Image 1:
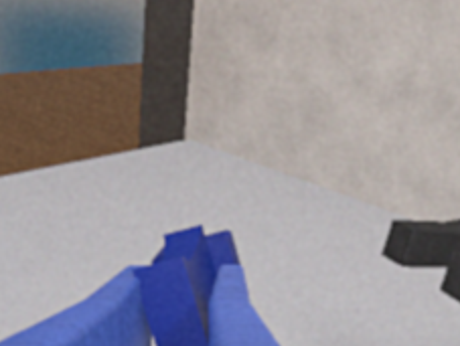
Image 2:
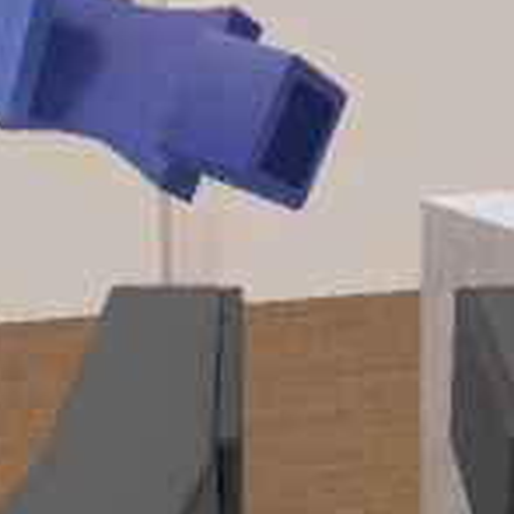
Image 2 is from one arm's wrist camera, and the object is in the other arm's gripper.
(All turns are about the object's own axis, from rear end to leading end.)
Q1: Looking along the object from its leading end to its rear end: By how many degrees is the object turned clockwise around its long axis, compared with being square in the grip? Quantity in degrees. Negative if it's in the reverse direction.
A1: 15
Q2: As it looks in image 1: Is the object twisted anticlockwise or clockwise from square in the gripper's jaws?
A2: Anticlockwise
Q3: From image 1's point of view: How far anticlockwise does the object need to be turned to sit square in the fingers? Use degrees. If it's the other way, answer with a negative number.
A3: -15
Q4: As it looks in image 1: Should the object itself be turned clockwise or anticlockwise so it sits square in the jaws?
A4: Clockwise
